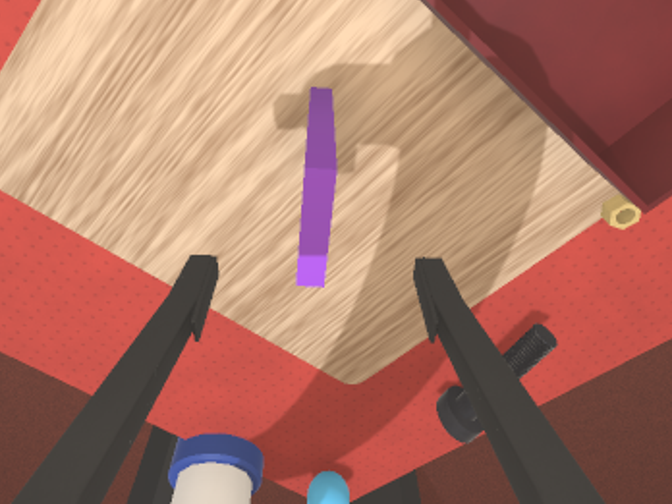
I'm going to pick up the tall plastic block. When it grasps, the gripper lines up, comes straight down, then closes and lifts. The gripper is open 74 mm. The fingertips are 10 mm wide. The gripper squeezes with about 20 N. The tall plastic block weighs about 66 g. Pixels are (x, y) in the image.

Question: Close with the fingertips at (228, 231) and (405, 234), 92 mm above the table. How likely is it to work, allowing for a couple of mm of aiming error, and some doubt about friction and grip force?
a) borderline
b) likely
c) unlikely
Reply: a
